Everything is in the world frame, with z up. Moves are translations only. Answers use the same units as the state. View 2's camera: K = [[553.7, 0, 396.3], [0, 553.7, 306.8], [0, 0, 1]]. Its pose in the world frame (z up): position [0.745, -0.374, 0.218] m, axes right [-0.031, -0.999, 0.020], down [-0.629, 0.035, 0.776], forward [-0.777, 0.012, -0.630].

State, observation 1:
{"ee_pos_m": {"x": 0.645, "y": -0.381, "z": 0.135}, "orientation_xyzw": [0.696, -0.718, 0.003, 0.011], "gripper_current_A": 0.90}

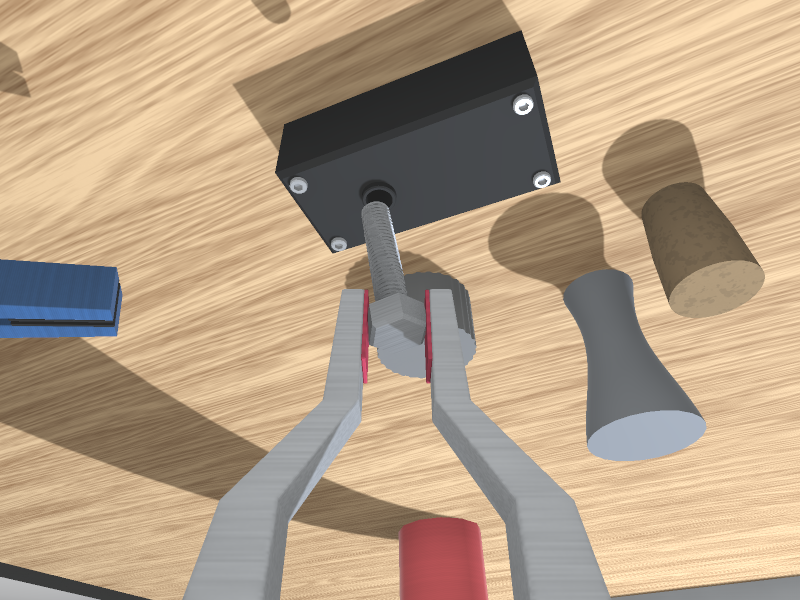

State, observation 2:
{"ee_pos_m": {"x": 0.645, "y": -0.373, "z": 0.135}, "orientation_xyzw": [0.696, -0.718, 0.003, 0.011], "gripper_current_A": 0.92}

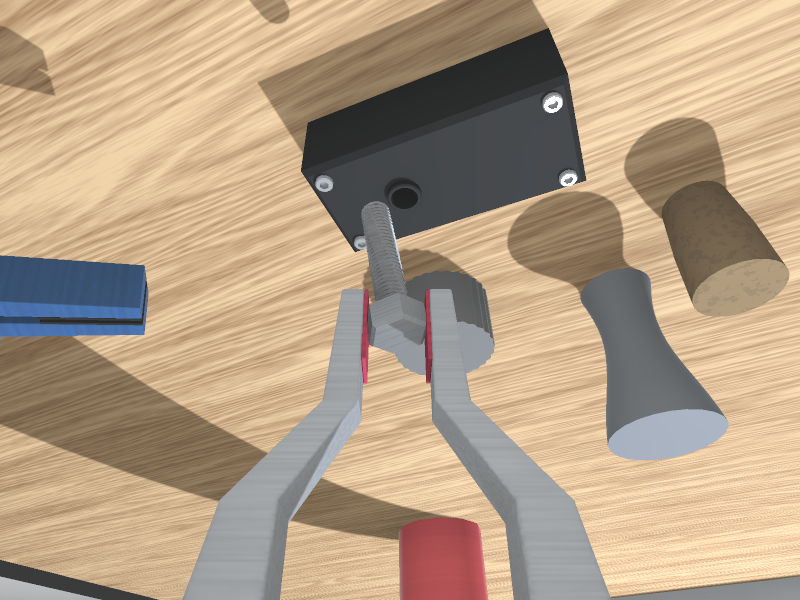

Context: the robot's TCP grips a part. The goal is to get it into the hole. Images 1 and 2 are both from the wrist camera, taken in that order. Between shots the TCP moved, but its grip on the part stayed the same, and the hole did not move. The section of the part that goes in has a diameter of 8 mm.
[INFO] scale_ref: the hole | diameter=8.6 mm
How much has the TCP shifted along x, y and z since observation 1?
{"x": 0.000, "y": 0.008, "z": 0.000}
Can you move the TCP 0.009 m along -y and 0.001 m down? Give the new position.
{"x": 0.645, "y": -0.382, "z": 0.134}
